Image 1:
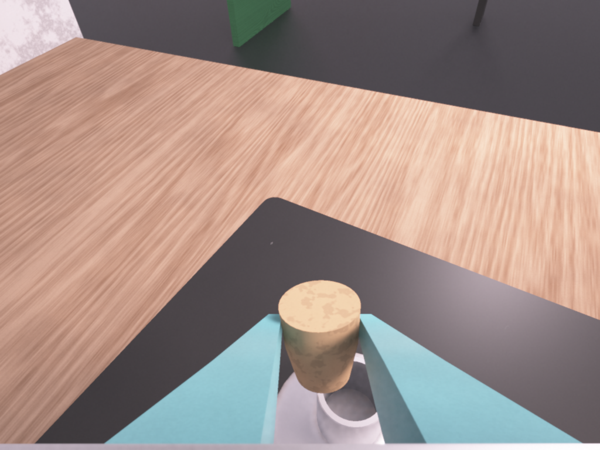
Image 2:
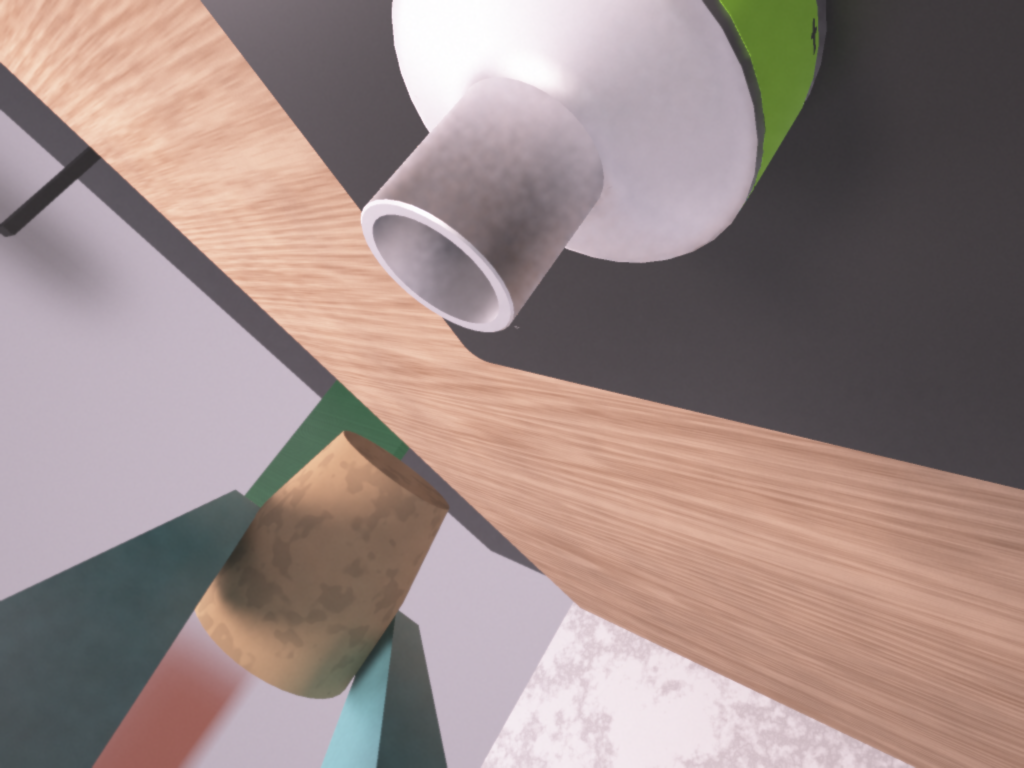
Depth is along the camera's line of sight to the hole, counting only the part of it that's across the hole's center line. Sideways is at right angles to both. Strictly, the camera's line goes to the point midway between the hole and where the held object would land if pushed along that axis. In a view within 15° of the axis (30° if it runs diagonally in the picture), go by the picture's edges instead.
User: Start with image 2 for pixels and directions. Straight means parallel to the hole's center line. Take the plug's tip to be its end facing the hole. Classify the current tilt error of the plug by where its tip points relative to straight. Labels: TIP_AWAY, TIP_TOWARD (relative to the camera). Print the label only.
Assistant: TIP_TOWARD
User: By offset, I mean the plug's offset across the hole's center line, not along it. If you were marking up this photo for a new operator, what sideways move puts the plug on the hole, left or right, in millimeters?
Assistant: Left, 13.8 mm
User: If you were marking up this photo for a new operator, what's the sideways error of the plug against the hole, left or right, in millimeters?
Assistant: Right, 13.8 mm
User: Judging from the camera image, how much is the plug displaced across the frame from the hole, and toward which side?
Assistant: 13.8 mm toward the right
